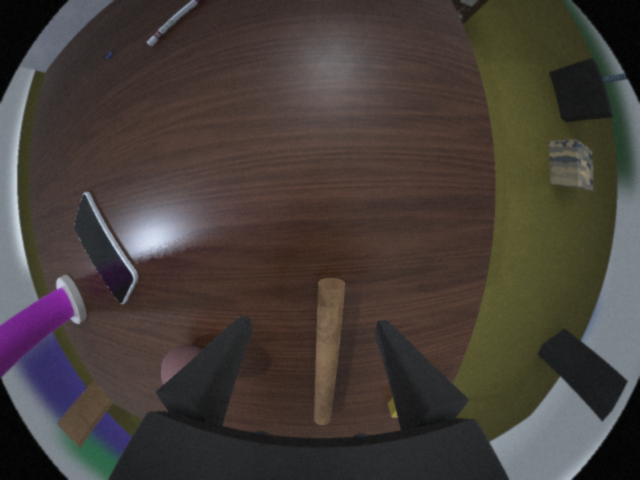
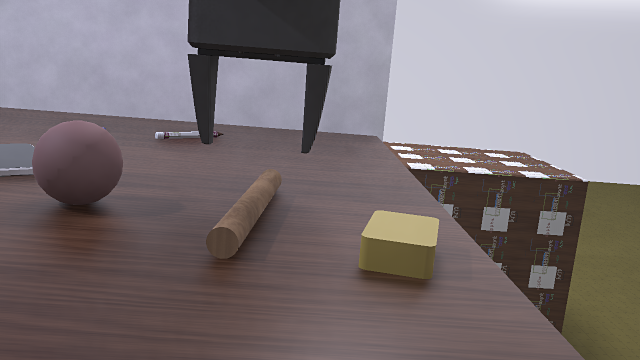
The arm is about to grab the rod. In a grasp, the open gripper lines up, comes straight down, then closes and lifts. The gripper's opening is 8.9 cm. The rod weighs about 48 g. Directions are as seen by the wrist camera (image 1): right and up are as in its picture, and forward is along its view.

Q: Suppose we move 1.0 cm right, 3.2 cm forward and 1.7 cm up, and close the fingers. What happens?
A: It's held firmly, and lifts cleanly.

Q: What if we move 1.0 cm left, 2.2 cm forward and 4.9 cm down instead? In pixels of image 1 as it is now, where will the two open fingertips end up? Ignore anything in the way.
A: [253, 364] and [354, 368]

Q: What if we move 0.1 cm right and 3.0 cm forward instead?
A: [263, 312] and [368, 314]
